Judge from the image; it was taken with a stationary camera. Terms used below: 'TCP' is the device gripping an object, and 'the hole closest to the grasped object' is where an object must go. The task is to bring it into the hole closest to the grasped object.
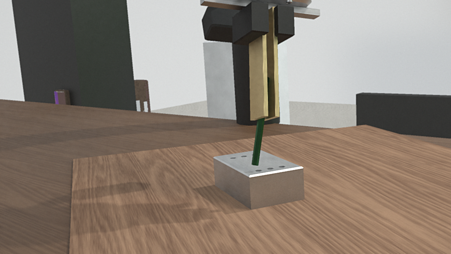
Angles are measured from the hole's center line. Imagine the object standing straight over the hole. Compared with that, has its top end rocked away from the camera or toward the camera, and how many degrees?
Away from the camera, 8.7 degrees.
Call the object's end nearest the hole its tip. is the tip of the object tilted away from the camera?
no
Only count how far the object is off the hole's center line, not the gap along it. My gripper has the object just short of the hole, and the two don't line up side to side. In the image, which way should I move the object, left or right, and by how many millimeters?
Right, 2.6 mm
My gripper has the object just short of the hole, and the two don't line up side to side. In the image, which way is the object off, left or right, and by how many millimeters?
Left, 2.6 mm
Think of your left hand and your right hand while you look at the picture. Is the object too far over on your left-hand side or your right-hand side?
It's too far over on the left-hand side.
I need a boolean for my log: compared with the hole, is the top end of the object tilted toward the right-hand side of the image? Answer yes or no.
yes
